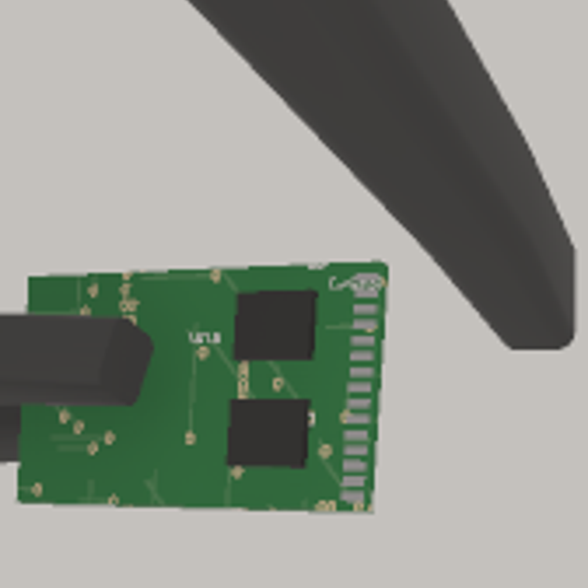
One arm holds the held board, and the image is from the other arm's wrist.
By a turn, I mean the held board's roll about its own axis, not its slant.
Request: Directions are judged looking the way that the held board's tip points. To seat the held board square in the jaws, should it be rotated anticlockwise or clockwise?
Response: Anticlockwise

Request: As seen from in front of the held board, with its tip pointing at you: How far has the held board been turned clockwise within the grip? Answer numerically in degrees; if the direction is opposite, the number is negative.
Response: -18

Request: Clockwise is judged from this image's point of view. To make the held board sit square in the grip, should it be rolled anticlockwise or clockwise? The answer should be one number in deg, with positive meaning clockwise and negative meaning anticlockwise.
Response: 18

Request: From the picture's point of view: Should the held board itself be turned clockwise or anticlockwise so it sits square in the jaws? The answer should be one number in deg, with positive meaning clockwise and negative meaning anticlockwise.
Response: 18
